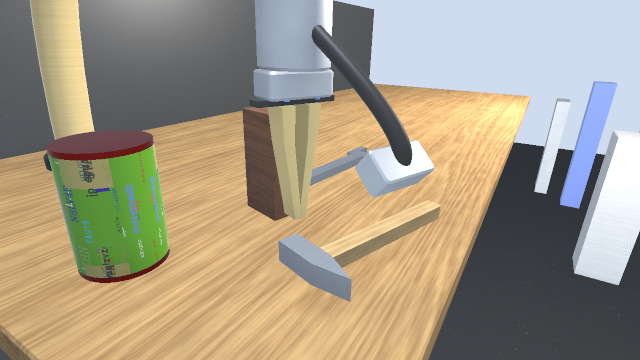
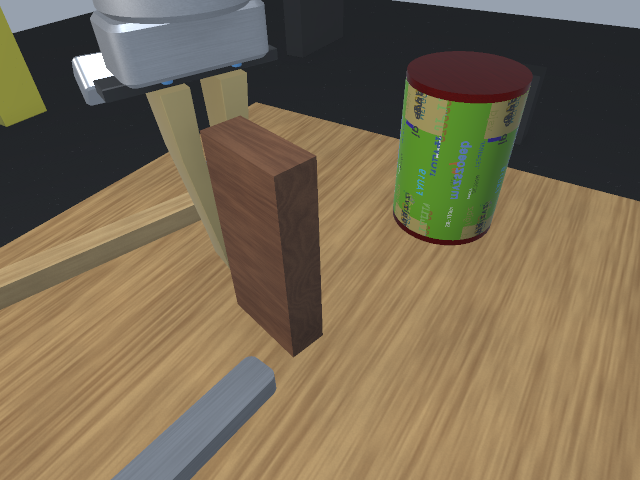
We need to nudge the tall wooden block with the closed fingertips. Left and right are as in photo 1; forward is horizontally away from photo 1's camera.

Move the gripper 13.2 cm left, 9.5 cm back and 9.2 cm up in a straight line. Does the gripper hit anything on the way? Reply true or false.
true
